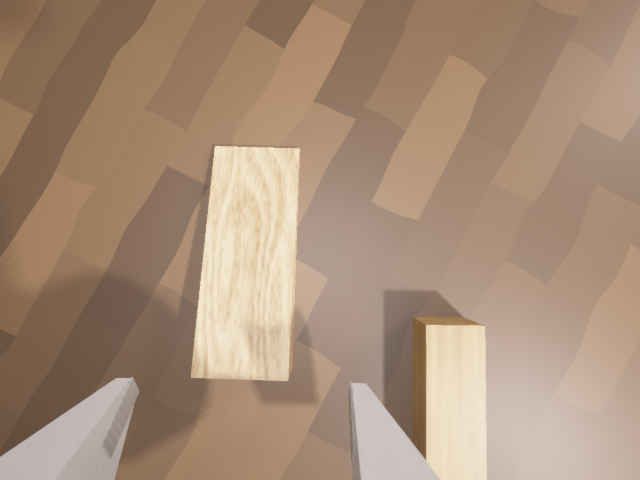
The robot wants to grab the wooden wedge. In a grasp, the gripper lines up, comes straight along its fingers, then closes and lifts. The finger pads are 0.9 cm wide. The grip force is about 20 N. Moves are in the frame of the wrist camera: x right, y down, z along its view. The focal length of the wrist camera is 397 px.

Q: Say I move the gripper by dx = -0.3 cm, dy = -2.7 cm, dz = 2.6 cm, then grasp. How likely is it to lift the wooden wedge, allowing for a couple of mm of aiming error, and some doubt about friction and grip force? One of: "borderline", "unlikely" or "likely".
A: likely

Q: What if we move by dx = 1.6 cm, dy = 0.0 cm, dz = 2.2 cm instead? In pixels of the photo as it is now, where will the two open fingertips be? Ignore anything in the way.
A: [203, 363] and [385, 367]

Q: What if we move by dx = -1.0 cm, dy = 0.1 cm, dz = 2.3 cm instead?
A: [138, 364] and [319, 368]

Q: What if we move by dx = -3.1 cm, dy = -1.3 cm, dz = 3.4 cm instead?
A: [100, 324] and [269, 328]
